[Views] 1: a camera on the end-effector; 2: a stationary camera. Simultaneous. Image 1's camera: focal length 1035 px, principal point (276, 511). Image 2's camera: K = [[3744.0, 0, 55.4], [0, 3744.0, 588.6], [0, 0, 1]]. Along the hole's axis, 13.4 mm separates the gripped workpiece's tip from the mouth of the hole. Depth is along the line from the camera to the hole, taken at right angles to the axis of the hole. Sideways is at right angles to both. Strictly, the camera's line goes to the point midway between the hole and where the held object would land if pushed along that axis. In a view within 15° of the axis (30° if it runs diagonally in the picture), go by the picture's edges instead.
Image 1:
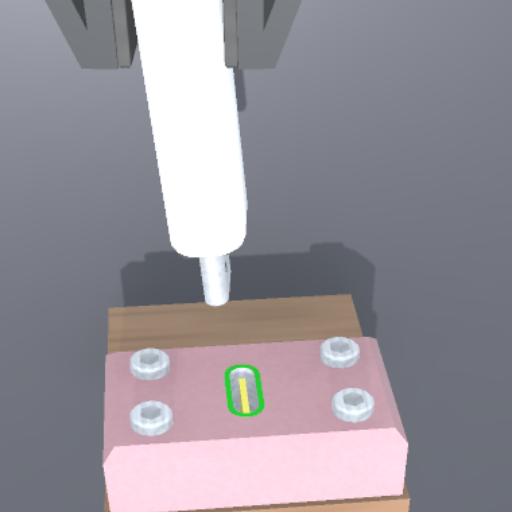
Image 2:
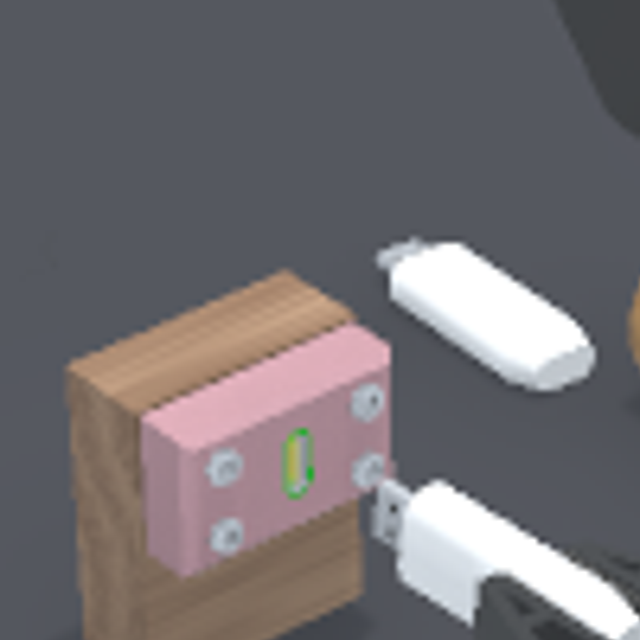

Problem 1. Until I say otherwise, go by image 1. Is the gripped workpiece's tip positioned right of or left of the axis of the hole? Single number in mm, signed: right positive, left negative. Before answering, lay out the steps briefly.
Tip at (218, 287), hole at (244, 389)
Gap along the axis ≈ 13.4 mm
Pushed straight in, it lands at (223, 387)
Its miss has a component of 20.9 px left
Scale that way ≈ 8.63 px/mm
Offset = 20.9 / 8.63 = 2.4 mm
Answer: -2.4
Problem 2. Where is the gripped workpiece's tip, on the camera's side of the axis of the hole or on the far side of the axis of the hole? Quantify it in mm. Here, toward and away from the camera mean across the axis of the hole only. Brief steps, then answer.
Image 1: tip at (218, 287), hole at (244, 389)
Image 2: tip at (381, 506), hole at (298, 463)
Let g be the gap along the axis, d the offset away from image 1's camera, and s the offset to the right in image 1
s ≈ -2.4 mm
In image 1 it looks 11.0 mm out along the axis: 0.8 g + 0.6 d + 0.01 s = 11.0
In image 2 it looks -1.3 mm across the axis (down is positive): 0.71 d + 0.7 s = -1.3
Solving: g = 13.4 mm, d = 0.5 mm
Answer: 0.5 mm to the far side
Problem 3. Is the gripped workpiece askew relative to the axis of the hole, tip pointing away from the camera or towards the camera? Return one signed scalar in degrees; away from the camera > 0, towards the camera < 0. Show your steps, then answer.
If it were straight, the gripped workpiece would be seen about 58° from end-on
It's seen about 61° from end-on
Its tail end leans 61 - 58 = 3° away from the camera, so its tip points towards the camera
Answer: -3
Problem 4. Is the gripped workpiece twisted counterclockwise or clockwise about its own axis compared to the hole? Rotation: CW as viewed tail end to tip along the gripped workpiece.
clockwise
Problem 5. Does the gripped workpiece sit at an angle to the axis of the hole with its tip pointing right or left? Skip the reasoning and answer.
right
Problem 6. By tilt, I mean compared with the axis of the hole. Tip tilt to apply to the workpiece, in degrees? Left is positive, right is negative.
+5°
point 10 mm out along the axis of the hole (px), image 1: (242, 316)
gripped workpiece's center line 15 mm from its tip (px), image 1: (200, 150)
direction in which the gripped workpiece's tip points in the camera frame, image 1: [0.08, 0.74, 0.66]
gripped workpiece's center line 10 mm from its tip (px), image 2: (438, 542)
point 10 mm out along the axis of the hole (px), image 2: (348, 497)
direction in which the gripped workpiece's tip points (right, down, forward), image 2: [-0.64, -0.45, 0.62]
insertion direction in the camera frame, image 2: [-0.58, -0.44, 0.68]
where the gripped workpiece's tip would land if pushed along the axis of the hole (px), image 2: (313, 460)
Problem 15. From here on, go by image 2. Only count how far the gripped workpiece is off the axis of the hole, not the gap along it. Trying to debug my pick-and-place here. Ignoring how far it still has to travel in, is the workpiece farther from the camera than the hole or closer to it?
Farther
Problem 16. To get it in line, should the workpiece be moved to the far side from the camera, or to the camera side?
To the camera side, 2.1 mm.
